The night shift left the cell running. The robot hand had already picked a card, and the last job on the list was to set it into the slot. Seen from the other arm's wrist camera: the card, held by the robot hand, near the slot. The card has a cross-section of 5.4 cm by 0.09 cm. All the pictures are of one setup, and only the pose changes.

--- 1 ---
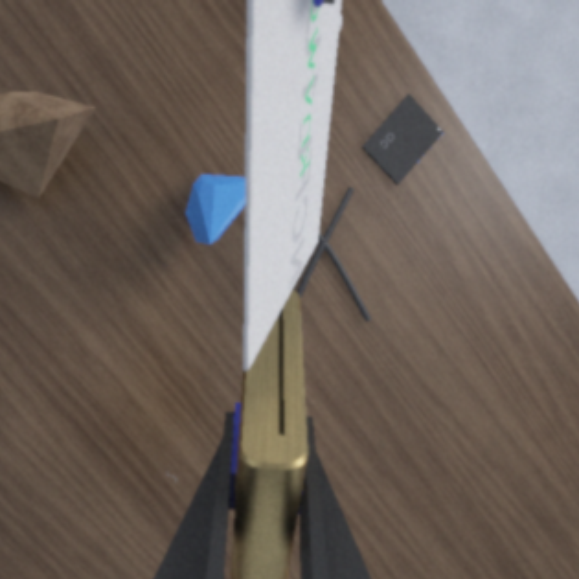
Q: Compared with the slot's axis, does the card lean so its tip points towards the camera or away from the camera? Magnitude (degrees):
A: Away, 2.5 degrees
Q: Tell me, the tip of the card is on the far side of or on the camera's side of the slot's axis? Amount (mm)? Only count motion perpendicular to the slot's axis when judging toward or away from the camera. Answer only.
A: Far side, 7.8 mm
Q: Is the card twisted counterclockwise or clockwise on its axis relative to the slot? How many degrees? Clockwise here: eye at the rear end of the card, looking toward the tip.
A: Clockwise, 17.0 degrees
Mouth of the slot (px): [281, 353]
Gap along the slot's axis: 9.5 mm

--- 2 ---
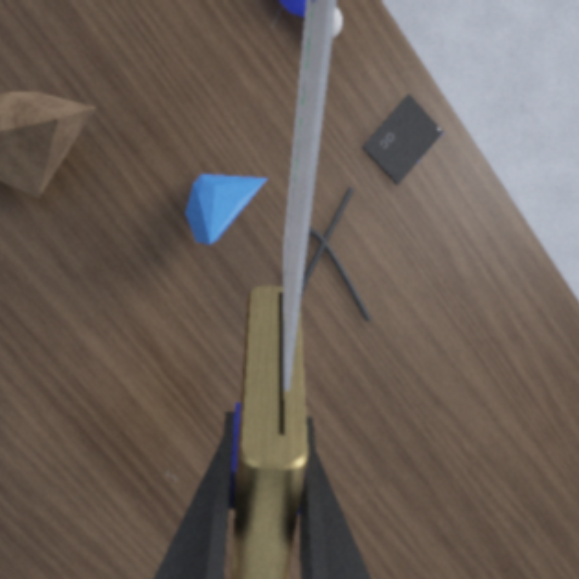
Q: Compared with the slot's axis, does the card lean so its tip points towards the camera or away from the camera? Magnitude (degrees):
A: 0.0 degrees
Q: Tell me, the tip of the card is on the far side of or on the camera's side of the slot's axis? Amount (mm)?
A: 0.0 mm
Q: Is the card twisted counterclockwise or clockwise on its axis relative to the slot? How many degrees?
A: 0.0 degrees
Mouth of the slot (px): [281, 353]
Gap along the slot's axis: 10.9 mm

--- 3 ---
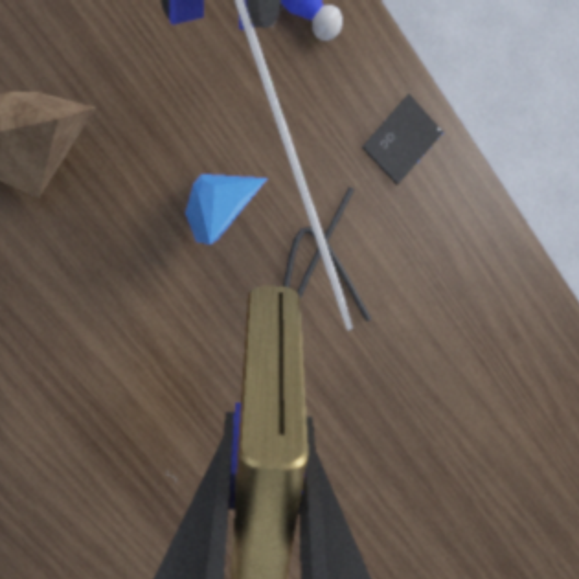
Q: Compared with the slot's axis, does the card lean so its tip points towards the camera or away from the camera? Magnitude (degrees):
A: Towards, 20.6 degrees
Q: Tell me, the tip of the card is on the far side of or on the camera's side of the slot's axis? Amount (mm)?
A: Far side, 4.4 mm
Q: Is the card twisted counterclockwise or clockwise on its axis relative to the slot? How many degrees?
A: Counterclockwise, 0.3 degrees
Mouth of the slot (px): [281, 353]
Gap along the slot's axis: 11.6 mm

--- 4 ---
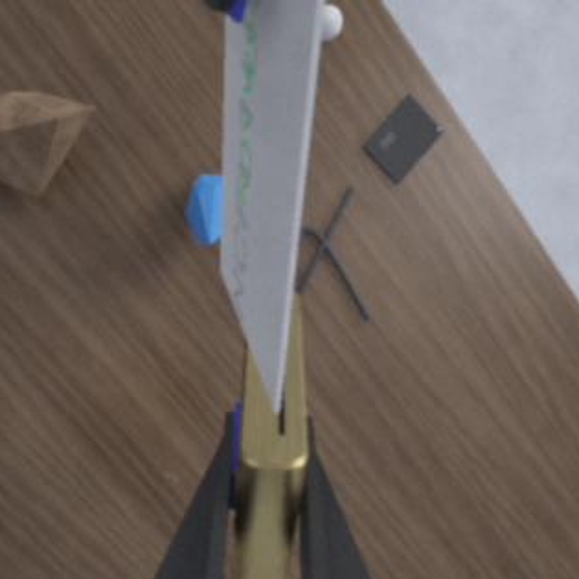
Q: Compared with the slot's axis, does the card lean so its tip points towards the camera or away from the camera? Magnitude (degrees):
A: Away, 0.1 degrees
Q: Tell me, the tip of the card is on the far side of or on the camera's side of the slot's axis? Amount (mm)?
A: Camera's side, 4.1 mm
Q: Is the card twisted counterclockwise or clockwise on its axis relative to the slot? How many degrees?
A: Counterclockwise, 14.5 degrees
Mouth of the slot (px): [281, 353]
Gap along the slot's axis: 8.0 mm

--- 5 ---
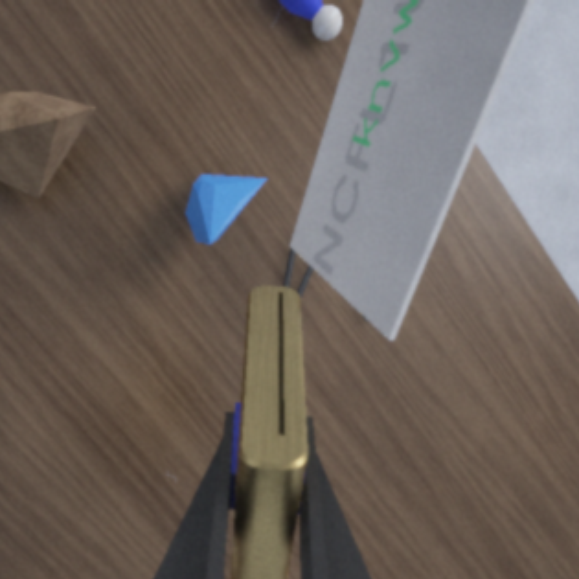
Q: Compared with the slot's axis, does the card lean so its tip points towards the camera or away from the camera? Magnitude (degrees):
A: Towards, 14.9 degrees
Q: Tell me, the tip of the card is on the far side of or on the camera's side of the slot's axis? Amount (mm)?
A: Camera's side, 1.6 mm
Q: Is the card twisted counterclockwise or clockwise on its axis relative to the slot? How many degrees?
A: Counterclockwise, 15.1 degrees
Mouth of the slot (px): [281, 353]
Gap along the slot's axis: 19.1 mm

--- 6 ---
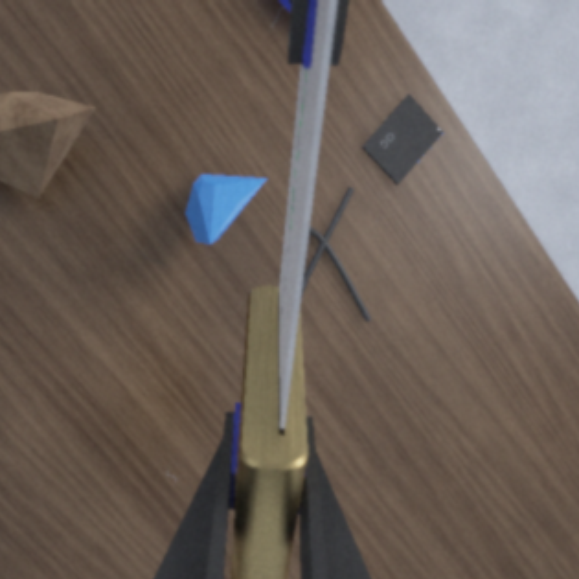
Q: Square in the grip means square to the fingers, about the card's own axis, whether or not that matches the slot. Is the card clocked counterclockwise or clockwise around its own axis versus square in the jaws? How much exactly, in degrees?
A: 0.0 degrees
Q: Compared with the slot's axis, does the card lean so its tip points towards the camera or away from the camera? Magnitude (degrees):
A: Away, 0.2 degrees
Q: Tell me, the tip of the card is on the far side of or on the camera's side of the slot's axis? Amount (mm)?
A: Camera's side, 0.1 mm
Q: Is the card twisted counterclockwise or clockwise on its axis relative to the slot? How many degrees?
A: 0.0 degrees
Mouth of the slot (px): [281, 353]
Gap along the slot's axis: 1.7 mm

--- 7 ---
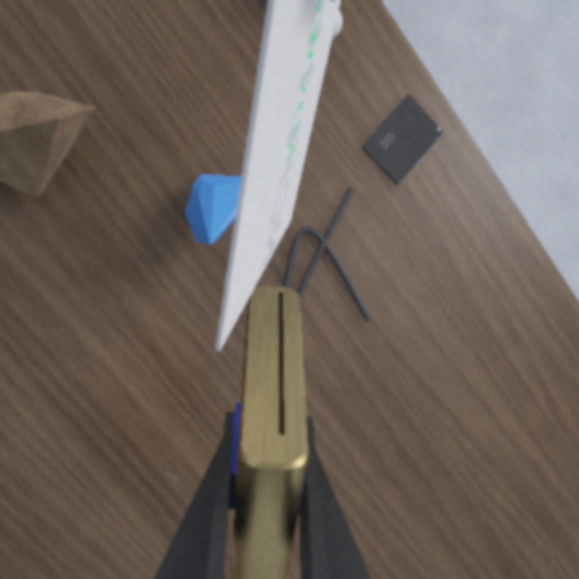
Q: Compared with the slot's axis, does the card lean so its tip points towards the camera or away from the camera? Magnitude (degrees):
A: Away, 7.1 degrees
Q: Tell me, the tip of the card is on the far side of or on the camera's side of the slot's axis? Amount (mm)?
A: Far side, 13.4 mm
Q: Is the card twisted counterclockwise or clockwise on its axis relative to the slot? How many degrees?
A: Clockwise, 15.4 degrees
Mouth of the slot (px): [281, 353]
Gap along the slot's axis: 11.0 mm

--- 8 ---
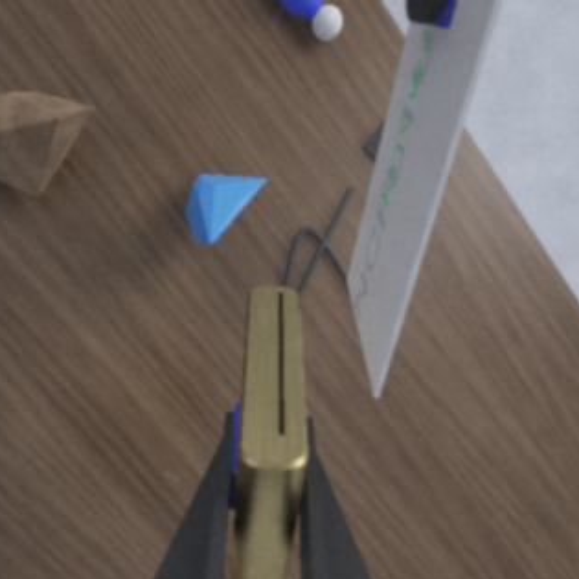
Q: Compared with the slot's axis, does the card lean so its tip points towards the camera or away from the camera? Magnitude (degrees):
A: Towards, 6.8 degrees
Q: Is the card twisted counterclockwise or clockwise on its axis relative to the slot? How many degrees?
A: Clockwise, 0.3 degrees
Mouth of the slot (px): [281, 353]
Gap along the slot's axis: 6.5 mm
